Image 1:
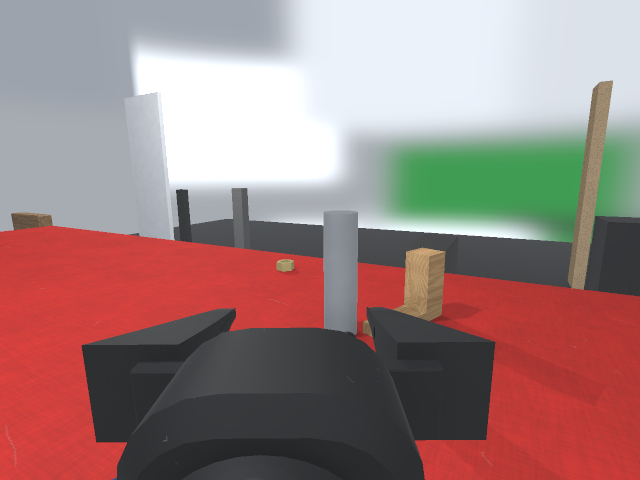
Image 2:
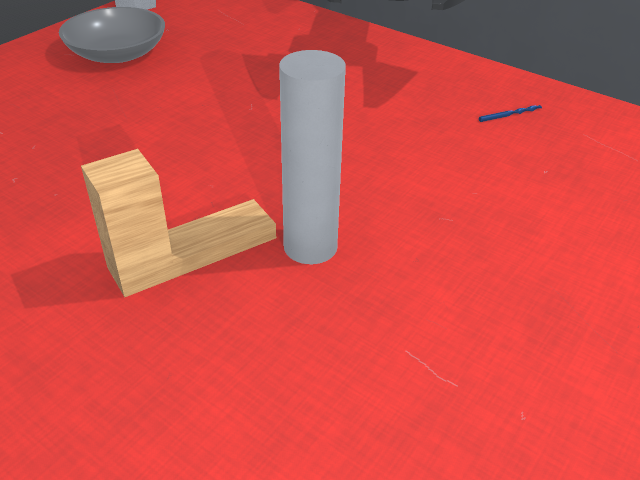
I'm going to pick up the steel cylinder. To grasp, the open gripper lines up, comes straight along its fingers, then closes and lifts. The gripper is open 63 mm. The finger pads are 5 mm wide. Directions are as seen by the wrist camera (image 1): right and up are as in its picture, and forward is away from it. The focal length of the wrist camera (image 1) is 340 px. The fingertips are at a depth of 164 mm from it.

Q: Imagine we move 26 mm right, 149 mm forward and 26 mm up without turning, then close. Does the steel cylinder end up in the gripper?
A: No.

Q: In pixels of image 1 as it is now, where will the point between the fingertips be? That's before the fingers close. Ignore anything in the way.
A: [338, 249]

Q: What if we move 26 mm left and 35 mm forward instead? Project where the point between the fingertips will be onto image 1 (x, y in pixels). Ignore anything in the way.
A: [260, 299]

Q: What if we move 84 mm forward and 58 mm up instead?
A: [307, 207]

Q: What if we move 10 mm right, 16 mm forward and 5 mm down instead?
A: [322, 315]

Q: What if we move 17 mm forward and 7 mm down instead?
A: [302, 317]

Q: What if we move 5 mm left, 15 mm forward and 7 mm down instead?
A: [292, 319]

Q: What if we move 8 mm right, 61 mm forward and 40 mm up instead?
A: [318, 232]

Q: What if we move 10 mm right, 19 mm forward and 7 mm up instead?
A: [322, 291]

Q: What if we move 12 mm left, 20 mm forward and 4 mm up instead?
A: [281, 296]
